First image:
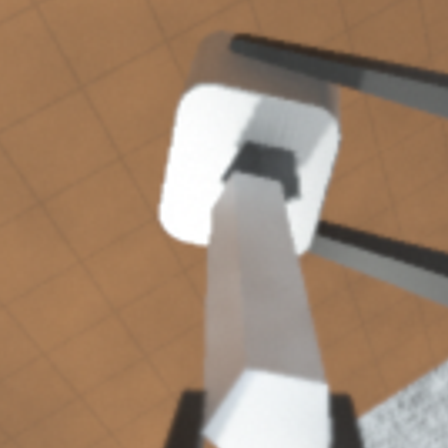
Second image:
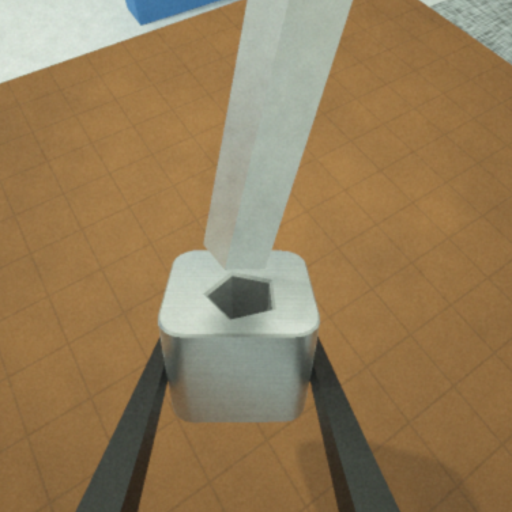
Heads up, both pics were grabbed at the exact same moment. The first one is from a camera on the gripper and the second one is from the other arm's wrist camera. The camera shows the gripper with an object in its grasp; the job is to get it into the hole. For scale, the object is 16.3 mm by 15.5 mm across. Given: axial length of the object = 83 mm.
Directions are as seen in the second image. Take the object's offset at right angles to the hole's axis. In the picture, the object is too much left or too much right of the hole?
Too much left

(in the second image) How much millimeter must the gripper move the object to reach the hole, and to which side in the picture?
1.3 mm to the right

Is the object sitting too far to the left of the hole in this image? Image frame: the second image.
Yes

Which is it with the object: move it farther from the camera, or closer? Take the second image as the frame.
Move it closer to the camera, 2.1 mm.

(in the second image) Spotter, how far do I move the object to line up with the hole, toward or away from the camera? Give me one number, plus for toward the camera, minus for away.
+2.1 mm

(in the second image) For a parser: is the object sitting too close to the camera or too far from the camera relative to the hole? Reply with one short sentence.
It is too far from the camera.

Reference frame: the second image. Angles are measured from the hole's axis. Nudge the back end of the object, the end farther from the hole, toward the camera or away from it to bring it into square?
Away from it

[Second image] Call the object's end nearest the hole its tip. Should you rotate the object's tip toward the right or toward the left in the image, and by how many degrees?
Toward the right, 12°
